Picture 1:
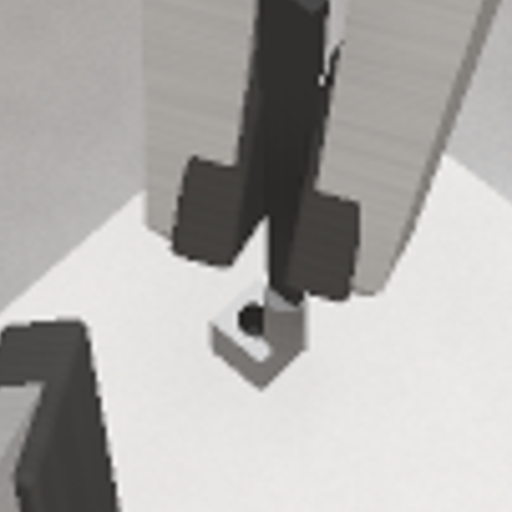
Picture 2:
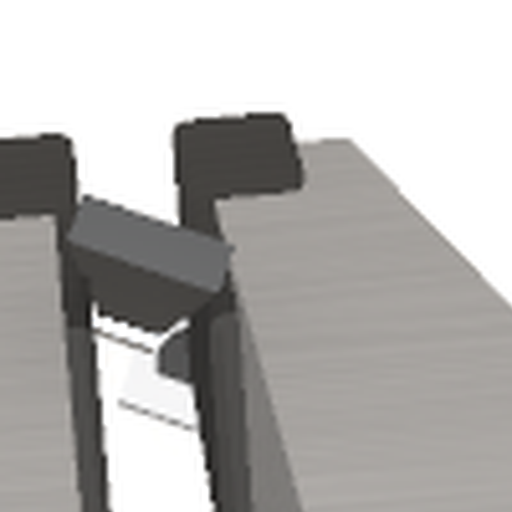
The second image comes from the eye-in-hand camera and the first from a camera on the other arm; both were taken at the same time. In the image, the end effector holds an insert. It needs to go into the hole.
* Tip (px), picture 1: (284, 337)
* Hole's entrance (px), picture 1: (258, 319)
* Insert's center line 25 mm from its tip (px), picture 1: (287, 197)
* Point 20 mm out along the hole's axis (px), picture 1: (257, 213)
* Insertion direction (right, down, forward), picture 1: [0.02, 0.47, 0.88]
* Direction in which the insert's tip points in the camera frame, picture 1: [0.01, 0.49, 0.87]
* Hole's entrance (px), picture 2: (193, 363)
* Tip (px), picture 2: (129, 326)
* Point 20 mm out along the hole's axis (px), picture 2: (207, 339)
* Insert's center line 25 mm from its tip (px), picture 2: (137, 296)
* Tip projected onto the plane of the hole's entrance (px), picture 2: (129, 329)
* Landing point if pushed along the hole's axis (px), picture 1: (284, 348)
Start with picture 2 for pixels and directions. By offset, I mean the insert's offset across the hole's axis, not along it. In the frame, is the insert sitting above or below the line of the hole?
Above
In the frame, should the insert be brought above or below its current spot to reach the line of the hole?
Below
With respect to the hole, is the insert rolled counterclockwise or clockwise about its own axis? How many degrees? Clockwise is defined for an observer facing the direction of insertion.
0.4° clockwise
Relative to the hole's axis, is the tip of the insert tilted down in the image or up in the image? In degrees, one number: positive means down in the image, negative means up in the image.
-0.9
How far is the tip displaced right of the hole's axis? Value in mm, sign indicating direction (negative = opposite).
-3.6
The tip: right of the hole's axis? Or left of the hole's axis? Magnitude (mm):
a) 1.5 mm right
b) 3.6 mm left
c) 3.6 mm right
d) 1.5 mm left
b
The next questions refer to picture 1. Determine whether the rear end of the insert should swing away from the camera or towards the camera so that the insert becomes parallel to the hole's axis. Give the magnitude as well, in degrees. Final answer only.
0.9° towards
